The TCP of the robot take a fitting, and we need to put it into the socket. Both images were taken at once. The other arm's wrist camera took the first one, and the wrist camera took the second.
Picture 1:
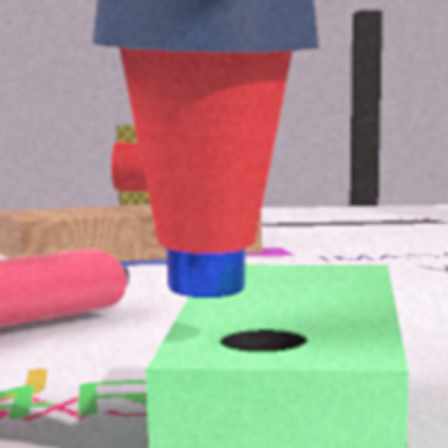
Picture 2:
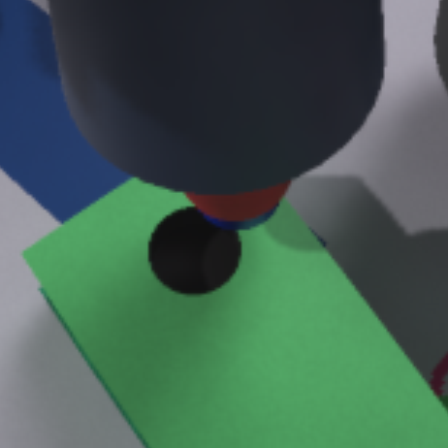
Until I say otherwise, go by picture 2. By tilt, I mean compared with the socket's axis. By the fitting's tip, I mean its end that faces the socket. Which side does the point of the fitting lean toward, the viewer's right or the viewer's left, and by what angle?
The viewer's right, 3°
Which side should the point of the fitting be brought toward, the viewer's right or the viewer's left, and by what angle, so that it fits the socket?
The viewer's left, 3°
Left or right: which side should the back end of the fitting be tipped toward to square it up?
Right
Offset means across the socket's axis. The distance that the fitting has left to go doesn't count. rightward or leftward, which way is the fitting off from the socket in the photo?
rightward
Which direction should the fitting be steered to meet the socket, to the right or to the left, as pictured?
It should be steered to the left.
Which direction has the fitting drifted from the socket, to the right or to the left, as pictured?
It has drifted to the right.
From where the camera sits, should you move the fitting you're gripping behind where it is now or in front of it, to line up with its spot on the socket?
In front
